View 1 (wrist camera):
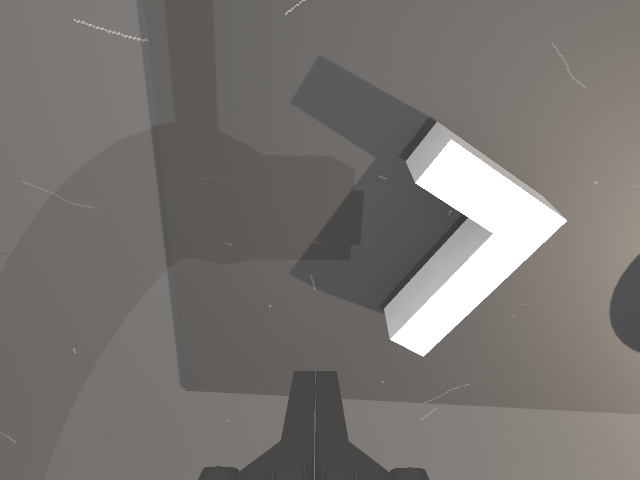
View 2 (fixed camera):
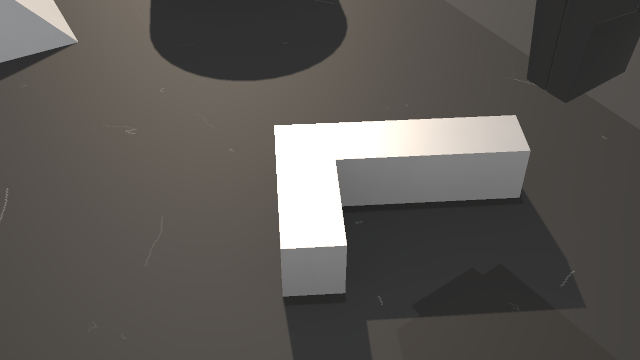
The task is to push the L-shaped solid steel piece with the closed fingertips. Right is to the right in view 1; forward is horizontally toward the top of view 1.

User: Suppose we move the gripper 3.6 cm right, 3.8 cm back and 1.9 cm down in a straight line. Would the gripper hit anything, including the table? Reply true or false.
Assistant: false
